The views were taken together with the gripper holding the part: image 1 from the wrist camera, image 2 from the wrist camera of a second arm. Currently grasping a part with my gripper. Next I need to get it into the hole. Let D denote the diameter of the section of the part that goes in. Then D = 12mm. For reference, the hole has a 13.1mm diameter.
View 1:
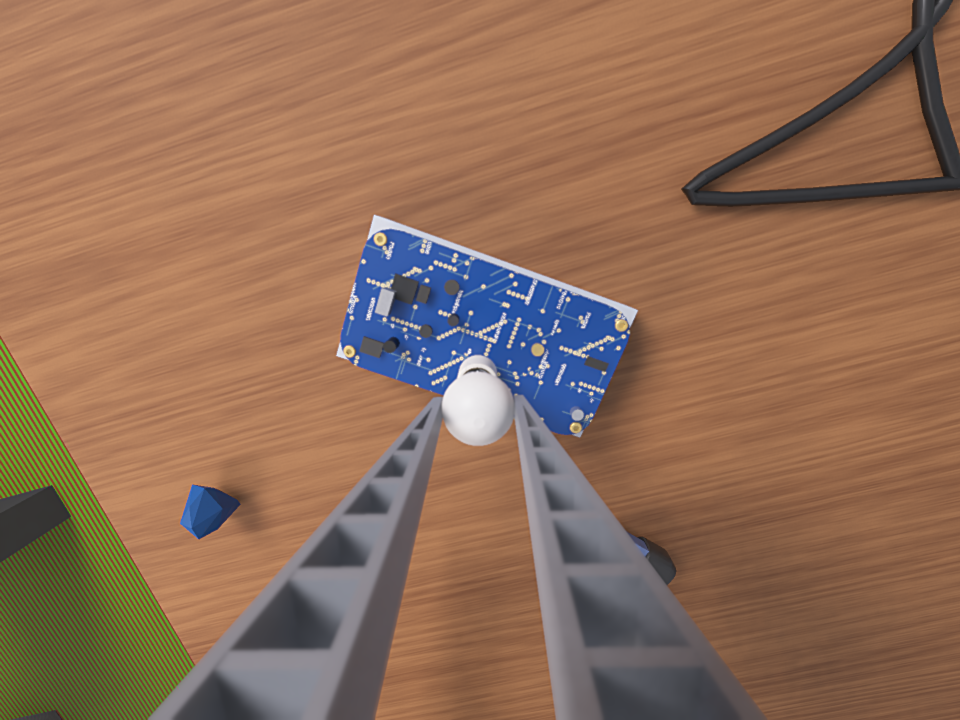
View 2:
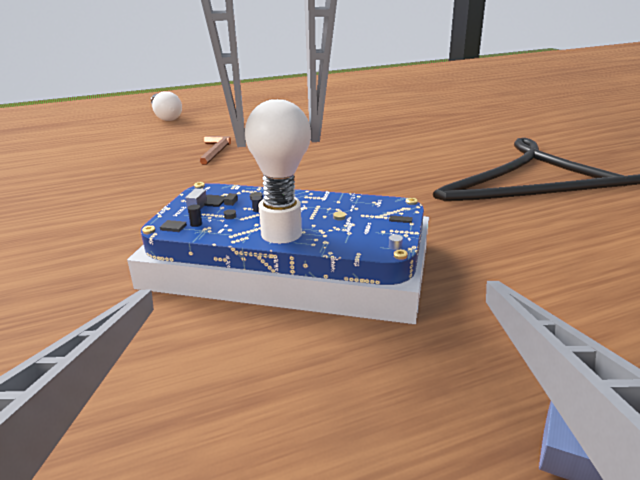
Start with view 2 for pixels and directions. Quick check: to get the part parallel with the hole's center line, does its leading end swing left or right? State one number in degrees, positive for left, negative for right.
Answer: -2
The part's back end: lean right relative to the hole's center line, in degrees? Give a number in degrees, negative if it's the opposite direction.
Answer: 2
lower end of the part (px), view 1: [477, 382]
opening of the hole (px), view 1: [477, 383]
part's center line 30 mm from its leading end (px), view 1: [478, 413]
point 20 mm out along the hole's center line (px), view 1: [475, 402]
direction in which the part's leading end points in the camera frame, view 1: [-0.02, -0.26, 0.97]
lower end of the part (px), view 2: [279, 201]
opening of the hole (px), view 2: [279, 203]
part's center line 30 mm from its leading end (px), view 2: [277, 123]
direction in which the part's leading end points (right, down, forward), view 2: [-0.02, 0.88, 0.47]
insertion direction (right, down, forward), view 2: [0.02, 0.88, 0.48]
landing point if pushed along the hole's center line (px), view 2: [279, 202]
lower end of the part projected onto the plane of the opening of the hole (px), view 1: [477, 382]
